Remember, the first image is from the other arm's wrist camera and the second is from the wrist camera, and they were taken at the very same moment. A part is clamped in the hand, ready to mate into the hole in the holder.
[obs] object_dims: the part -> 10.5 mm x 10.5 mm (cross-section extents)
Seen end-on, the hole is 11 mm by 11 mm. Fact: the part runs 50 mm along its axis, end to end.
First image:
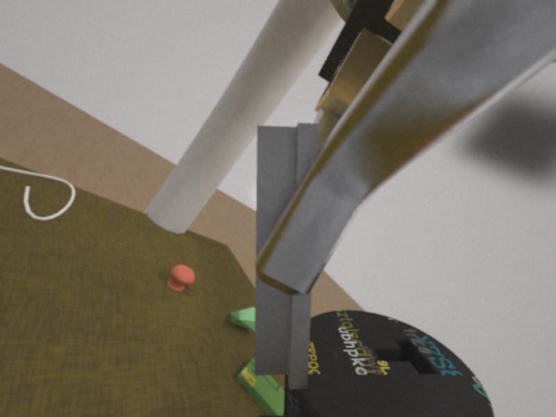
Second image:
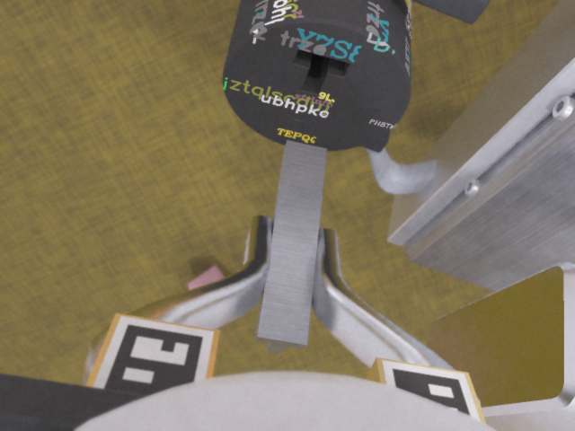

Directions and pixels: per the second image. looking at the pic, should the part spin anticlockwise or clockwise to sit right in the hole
clockwise
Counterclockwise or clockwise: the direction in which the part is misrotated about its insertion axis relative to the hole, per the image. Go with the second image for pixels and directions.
counterclockwise
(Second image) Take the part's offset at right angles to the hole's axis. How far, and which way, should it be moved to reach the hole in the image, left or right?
0.9 mm right
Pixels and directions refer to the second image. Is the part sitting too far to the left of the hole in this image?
Yes
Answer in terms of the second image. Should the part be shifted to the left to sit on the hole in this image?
No
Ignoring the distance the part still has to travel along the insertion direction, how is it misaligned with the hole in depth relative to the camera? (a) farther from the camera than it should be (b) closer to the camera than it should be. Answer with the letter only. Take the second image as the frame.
a
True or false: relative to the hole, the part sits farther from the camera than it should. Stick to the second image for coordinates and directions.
True
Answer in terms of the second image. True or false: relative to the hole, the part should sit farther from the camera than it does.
False
